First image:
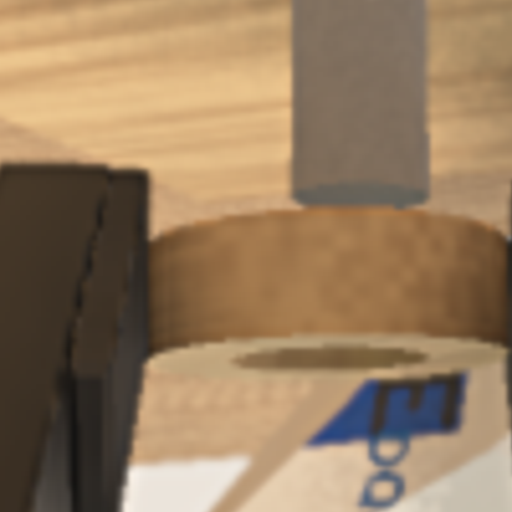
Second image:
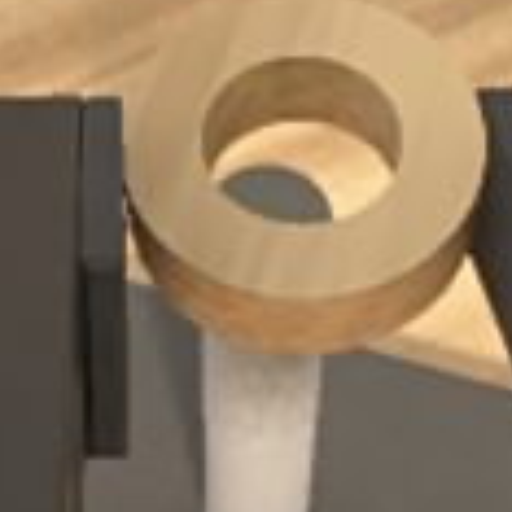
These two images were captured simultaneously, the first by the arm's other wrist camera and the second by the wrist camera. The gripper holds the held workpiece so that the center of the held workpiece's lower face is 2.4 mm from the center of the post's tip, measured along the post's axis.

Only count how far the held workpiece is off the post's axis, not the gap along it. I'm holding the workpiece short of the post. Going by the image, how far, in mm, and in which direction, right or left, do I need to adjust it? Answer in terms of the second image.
1.8 mm, left
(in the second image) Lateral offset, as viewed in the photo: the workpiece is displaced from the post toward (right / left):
Right
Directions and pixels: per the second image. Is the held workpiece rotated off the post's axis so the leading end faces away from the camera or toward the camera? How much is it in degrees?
toward, 1.5°
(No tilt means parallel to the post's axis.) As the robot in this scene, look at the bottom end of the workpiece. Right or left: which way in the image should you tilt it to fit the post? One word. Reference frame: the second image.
left
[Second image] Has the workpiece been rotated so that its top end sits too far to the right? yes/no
no
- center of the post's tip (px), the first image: (359,198)
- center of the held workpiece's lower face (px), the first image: (326,240)
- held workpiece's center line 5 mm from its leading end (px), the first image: (328,331)
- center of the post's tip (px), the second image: (267,220)
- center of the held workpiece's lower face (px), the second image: (300,201)
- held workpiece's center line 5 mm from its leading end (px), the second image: (301,153)
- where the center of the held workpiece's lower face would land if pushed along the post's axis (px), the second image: (299,222)
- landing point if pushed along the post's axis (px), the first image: (326,197)
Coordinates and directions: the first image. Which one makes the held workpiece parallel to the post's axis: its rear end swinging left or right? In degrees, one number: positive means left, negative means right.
1.6
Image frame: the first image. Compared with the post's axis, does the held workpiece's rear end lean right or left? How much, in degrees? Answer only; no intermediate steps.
right, 1.6°
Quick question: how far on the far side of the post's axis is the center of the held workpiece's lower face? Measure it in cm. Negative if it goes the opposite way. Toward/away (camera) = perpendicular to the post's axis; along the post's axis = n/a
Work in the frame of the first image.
-0.02
